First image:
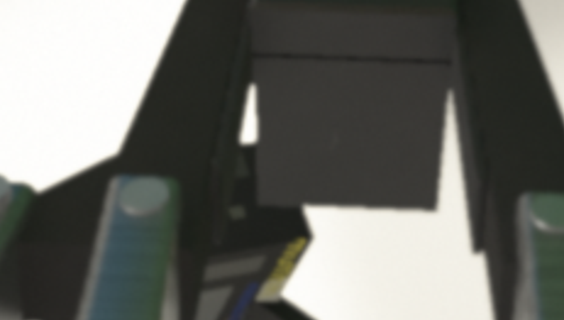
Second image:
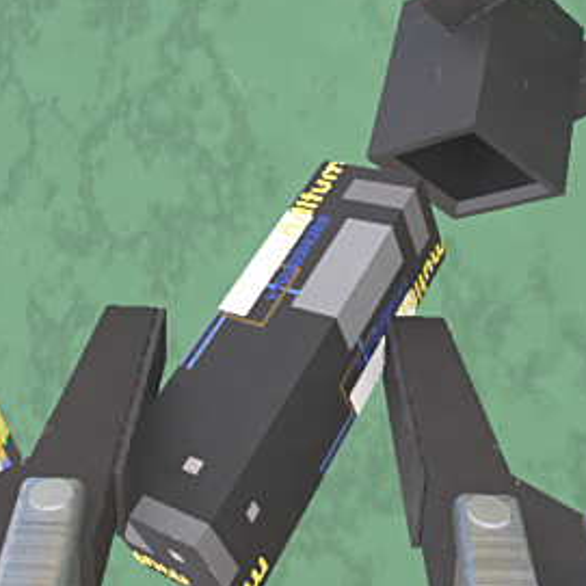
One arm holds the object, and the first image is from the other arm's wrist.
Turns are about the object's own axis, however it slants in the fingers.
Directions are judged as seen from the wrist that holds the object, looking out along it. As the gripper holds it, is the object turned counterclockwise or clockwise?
Counterclockwise
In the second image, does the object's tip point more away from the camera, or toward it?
Away
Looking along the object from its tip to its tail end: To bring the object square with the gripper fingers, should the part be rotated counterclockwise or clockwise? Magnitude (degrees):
21.8 degrees counterclockwise
